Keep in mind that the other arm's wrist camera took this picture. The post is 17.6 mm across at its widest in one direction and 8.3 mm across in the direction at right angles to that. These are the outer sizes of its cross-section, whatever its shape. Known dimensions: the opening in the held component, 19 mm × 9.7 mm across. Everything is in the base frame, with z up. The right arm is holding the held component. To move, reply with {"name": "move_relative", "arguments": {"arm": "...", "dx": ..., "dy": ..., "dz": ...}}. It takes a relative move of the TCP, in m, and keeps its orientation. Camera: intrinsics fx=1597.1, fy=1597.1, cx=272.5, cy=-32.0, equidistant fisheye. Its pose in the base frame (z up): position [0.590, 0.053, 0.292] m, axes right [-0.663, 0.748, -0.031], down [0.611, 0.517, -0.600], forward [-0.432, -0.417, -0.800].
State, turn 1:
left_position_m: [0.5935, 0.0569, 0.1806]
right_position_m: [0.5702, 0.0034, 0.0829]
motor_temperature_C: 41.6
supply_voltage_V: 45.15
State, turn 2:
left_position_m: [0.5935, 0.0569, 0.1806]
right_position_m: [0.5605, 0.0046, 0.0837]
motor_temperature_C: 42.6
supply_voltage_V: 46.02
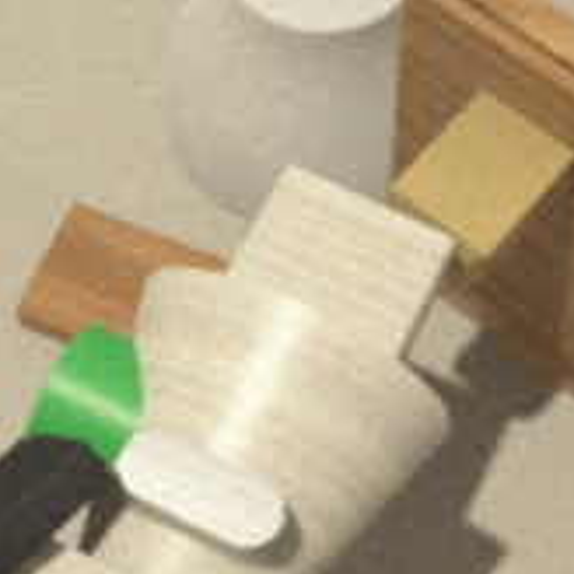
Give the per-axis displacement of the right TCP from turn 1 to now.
[-0.0097, 0.0012, 0.0008]
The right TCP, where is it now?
[0.5605, 0.0046, 0.0837]
